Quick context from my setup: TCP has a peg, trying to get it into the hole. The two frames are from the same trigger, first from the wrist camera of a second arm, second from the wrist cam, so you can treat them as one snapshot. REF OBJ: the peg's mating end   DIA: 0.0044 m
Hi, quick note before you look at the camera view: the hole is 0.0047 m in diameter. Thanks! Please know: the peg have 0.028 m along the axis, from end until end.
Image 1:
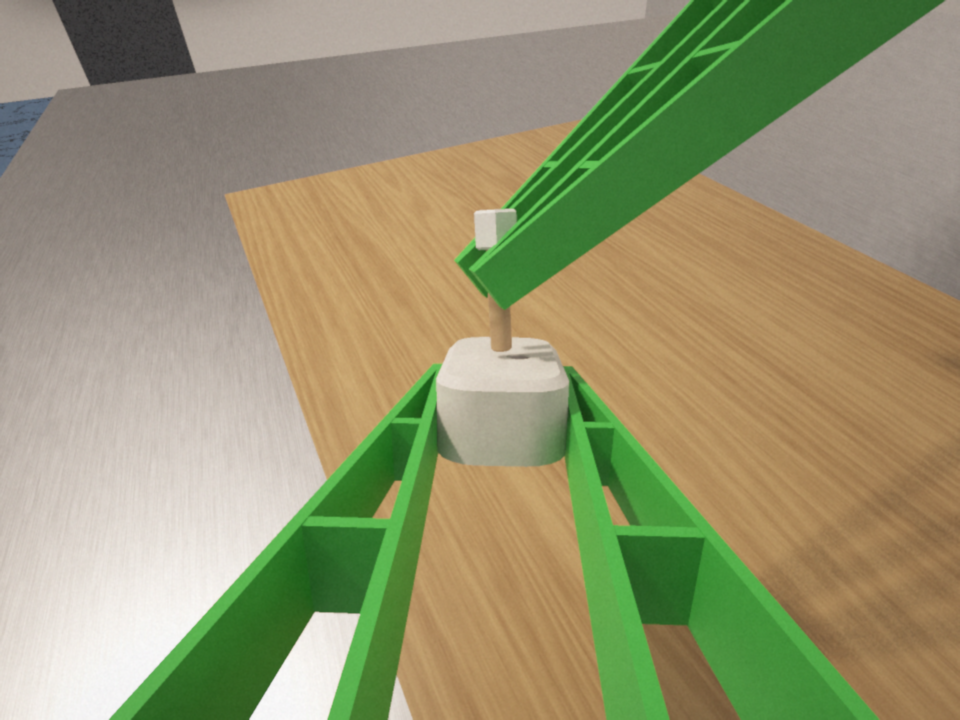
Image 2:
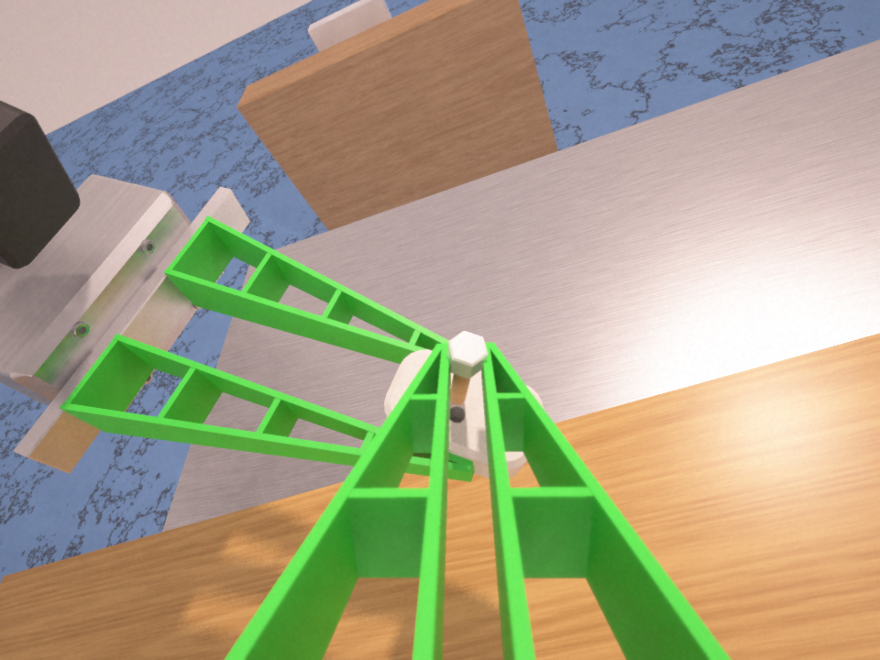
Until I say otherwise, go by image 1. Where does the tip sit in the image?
(501,350)
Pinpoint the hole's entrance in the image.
(518,356)
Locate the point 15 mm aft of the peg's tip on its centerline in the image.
(498,277)
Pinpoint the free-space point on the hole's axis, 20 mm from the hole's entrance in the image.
(521,260)
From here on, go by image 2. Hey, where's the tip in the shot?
(457,398)
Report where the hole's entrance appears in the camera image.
(457,414)
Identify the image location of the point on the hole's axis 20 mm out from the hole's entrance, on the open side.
(463,386)
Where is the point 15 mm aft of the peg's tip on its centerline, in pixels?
(462,373)
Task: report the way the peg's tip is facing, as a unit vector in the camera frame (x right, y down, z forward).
[-0.06, 0.52, 0.85]
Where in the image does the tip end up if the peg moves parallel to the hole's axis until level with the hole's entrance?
(456,400)
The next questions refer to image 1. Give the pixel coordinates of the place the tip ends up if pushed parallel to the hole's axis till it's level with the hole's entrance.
(501,357)
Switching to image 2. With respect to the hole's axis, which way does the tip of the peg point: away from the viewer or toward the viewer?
Toward
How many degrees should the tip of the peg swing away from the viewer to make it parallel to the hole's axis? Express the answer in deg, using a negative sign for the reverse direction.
4
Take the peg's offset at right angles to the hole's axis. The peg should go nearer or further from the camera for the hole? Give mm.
Nearer, 3.8 mm.
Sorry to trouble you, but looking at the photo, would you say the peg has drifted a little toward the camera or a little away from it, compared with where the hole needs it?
away
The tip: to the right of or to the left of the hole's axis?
Left
